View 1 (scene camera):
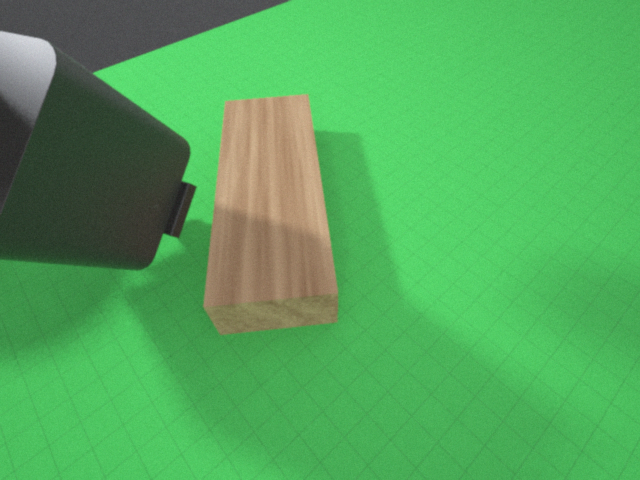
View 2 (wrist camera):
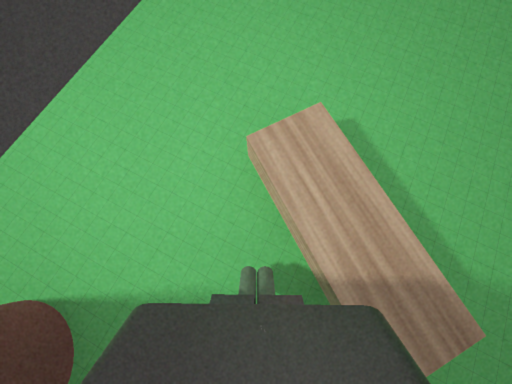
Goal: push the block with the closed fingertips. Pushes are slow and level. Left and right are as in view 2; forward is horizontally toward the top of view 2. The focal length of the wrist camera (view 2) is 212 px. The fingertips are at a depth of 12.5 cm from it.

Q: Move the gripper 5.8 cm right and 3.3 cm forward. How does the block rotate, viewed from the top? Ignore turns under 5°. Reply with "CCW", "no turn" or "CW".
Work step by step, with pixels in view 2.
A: The push goes from (256, 276) to (349, 220).
In view 2, it goes mostly right.
The center of mass is at (341, 226).
The push's line passes through the center of mass.
Pushing right, through the center of mass, slides it with almost no turn.
Answer: no turn

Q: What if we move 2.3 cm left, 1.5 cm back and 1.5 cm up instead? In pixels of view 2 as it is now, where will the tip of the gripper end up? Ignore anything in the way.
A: (210, 313)

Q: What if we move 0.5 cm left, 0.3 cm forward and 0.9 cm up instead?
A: (247, 273)
